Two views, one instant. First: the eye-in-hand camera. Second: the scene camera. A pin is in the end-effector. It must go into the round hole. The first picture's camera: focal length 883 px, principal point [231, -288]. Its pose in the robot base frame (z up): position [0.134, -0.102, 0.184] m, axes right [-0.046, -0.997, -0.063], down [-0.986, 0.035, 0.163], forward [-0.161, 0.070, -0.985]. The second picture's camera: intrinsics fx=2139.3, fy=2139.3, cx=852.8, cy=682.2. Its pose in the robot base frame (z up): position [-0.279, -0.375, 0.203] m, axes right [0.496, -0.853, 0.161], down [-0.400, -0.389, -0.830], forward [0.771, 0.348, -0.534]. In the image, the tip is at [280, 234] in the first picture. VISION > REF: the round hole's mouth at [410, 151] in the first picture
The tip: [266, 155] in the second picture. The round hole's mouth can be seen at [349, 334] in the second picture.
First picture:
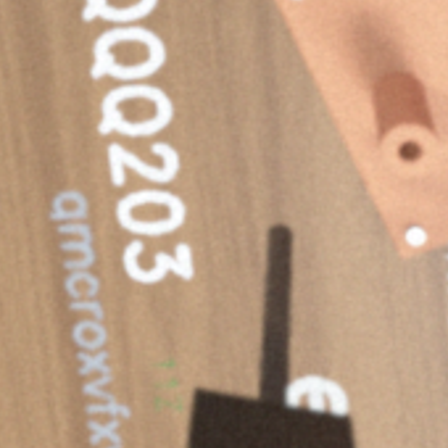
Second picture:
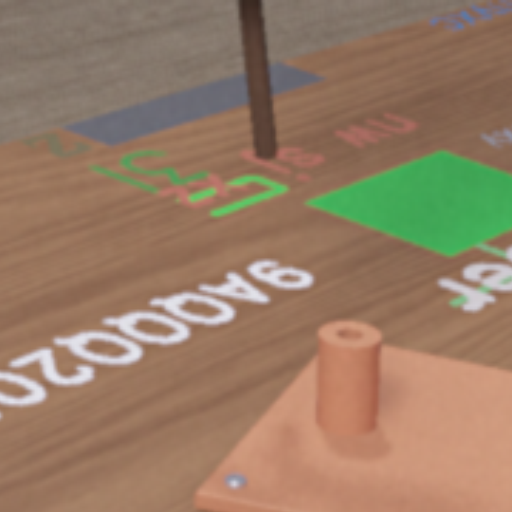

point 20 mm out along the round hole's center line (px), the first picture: [425, 225]
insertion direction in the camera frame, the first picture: [0.06, -0.16, 0.98]
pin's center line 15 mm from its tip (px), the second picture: [258, 80]
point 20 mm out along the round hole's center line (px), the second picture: [353, 236]
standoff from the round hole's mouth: 0.027 m
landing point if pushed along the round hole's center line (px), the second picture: [264, 286]
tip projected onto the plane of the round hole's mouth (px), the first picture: [281, 133]
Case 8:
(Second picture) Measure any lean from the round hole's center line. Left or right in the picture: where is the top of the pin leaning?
Left
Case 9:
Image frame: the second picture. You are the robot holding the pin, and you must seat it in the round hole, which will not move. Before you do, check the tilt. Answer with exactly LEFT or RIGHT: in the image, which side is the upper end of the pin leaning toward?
LEFT
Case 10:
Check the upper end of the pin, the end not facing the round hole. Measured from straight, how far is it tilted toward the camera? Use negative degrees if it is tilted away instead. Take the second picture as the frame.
4°
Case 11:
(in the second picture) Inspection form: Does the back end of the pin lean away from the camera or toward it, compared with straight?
The back end leans 4° toward the camera.
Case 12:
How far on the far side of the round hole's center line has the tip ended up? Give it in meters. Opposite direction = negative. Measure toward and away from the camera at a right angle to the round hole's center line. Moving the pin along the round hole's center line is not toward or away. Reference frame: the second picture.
0.020
